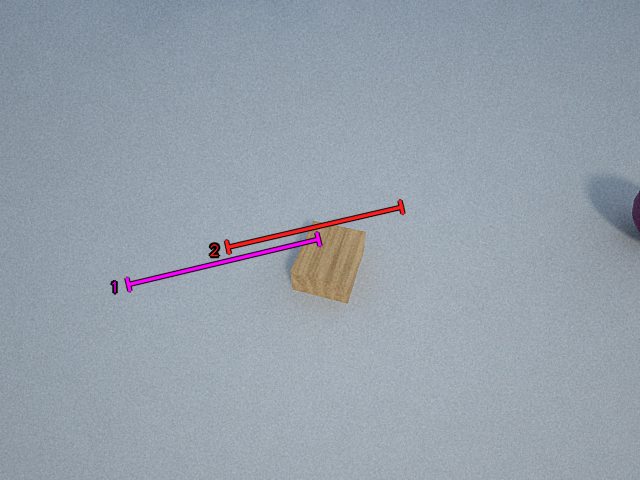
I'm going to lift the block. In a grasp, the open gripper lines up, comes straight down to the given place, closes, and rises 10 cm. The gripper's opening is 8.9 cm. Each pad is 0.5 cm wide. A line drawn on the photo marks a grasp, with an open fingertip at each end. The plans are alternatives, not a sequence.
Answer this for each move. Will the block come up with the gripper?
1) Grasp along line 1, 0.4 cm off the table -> No.
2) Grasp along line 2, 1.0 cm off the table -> No.
